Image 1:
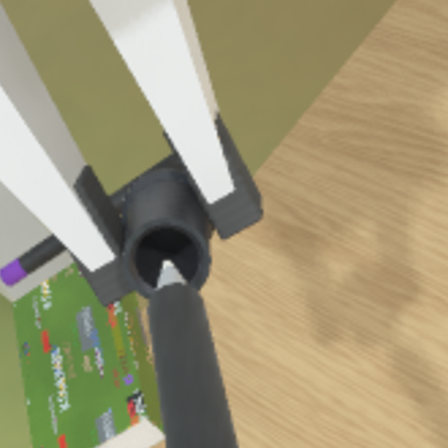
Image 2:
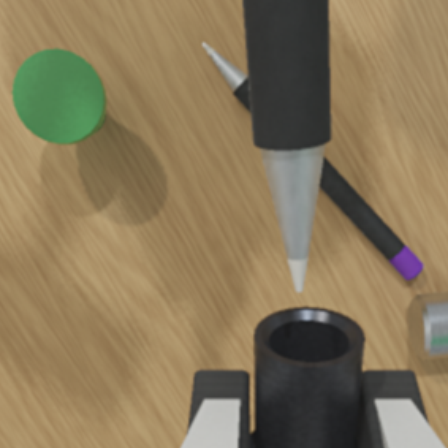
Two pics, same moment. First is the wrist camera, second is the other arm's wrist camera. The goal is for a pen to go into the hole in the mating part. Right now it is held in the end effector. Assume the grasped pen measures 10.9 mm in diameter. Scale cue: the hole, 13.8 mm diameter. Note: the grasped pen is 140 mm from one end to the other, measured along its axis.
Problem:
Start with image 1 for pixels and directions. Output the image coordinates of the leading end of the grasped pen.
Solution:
[167, 262]
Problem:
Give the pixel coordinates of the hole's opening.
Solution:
[166, 262]
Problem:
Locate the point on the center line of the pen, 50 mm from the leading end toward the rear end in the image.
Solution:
[188, 376]
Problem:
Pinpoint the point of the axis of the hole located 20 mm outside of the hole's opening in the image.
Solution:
[165, 300]
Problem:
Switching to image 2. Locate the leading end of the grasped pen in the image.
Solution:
[299, 290]
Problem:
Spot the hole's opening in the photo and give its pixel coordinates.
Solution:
[309, 334]
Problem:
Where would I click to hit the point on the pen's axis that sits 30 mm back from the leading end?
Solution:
[289, 89]
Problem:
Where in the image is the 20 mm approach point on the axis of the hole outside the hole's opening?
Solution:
[314, 225]
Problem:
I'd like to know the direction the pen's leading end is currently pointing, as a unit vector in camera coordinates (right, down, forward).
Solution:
[0.07, 0.86, 0.51]
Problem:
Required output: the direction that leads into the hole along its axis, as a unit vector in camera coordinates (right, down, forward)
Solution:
[0.00, 0.84, 0.55]
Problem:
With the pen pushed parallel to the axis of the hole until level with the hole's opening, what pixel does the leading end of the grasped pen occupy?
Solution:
[297, 345]
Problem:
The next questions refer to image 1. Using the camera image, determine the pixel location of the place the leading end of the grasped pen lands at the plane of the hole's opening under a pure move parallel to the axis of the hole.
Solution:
[167, 243]
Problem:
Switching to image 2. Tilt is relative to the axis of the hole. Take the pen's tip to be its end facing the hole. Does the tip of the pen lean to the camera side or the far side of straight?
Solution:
It leans to the camera side, by 2°.
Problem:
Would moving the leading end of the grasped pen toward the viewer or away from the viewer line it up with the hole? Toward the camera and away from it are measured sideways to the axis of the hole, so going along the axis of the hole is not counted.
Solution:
Away
